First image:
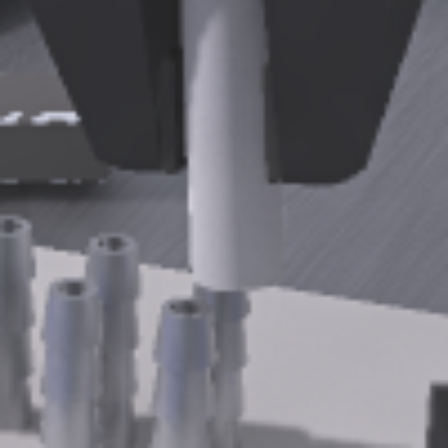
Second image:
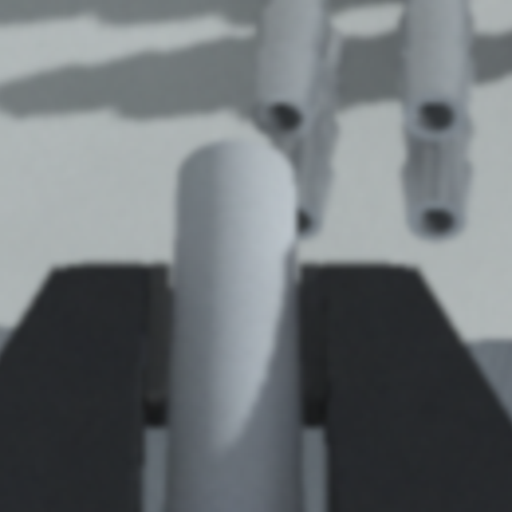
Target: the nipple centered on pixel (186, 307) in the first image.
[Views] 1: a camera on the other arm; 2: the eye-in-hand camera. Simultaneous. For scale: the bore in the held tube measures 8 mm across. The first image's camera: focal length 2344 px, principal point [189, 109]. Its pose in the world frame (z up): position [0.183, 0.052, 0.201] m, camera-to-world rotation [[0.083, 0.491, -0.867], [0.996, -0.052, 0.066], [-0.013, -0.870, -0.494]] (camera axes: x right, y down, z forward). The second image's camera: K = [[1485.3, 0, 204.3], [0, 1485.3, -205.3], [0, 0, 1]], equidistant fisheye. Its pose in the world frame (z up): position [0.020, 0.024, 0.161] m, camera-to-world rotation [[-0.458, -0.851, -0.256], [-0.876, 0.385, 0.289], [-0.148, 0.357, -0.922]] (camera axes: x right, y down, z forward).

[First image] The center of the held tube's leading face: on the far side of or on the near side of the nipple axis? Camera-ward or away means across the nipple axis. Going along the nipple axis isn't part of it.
Far side

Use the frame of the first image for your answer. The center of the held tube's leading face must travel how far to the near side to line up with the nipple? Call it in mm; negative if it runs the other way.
3.8
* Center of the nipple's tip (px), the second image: [282, 117]

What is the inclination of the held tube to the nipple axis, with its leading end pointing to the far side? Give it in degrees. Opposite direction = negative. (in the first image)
-6
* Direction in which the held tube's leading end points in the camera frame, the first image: [0.04, 0.97, 0.24]
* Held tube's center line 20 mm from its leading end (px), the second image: [234, 351]
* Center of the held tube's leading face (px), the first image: [238, 277]
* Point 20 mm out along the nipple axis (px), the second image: [260, 279]
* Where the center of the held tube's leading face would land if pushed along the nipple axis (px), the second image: [238, 158]
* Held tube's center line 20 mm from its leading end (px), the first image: [232, 113]

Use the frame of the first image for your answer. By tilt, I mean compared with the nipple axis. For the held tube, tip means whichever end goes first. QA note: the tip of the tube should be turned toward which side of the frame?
Left

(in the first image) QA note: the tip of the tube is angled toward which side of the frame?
Right
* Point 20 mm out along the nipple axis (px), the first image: [193, 148]
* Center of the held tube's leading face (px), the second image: [235, 176]
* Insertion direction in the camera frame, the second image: [0.13, -0.51, 0.85]

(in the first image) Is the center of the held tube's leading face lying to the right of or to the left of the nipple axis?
Right

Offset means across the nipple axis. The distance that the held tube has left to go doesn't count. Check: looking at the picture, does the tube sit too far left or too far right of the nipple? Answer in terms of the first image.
Too far right
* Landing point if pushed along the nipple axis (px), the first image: [237, 296]

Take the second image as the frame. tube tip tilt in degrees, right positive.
-7
